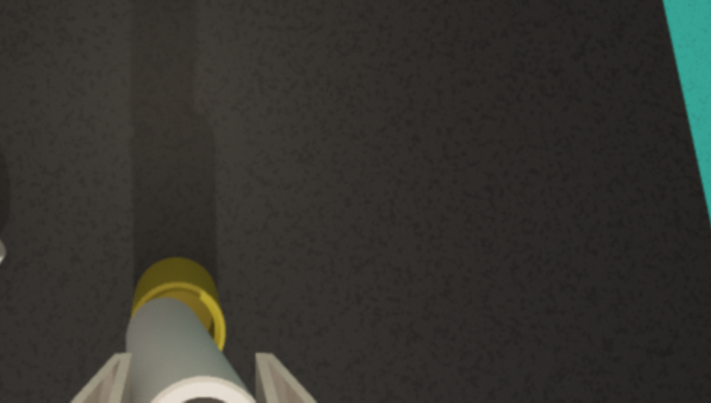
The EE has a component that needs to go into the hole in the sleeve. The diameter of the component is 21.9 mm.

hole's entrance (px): (177, 332)
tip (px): (164, 337)
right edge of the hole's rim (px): (215, 331)
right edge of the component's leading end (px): (201, 336)
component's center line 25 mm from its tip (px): (170, 356)
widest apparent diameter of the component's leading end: 82 px
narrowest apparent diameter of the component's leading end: 75 px
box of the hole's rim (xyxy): [139, 292, 215, 372]
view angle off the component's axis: 10°
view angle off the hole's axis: 18°
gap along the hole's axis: 4.7 mm
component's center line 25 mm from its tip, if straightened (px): (163, 372)
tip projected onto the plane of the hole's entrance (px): (164, 332)
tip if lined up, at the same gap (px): (177, 337)

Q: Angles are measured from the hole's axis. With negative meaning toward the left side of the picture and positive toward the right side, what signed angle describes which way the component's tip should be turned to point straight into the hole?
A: +4°

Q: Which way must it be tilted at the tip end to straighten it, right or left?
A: right

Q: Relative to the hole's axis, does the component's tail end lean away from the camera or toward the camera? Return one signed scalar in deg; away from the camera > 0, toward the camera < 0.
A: -9

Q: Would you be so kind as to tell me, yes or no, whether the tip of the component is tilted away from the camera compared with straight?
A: Yes
